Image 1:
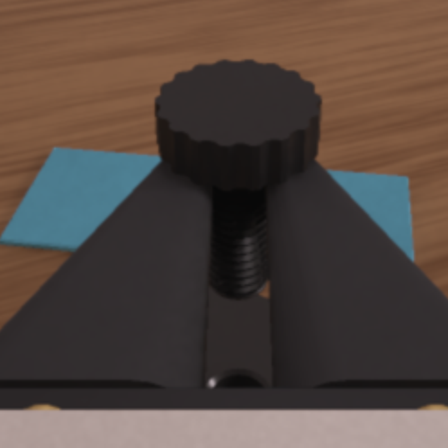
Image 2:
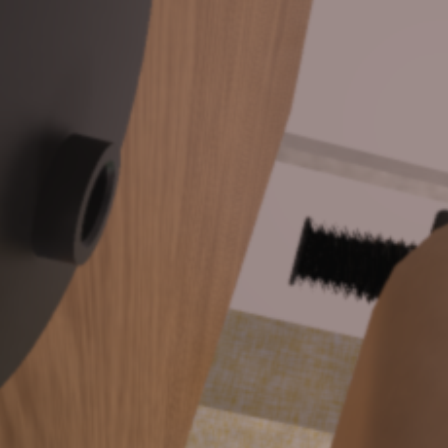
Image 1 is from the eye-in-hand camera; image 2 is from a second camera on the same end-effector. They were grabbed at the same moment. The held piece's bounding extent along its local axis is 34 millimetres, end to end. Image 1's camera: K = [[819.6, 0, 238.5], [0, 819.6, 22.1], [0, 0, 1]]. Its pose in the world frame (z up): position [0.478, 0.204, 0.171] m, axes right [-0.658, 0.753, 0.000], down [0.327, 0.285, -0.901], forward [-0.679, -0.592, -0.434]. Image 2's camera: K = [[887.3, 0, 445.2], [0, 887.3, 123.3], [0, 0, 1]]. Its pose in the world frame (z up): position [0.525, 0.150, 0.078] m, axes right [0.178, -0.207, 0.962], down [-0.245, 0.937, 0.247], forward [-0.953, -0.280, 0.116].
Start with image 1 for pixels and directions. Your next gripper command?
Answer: It's lined up and straight, so guide it straight in.
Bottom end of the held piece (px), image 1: (238, 279)
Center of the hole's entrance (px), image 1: (238, 396)
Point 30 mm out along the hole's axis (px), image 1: (238, 264)
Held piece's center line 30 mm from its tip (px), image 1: (238, 122)
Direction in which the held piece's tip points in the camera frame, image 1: [0.00, 0.90, 0.44]
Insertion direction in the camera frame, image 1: [0.00, 0.90, 0.43]
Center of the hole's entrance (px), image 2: (98, 203)
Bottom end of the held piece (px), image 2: (297, 250)
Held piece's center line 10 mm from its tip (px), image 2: (368, 267)
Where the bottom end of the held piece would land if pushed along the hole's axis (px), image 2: (98, 203)
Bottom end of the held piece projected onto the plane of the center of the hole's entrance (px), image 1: (238, 396)
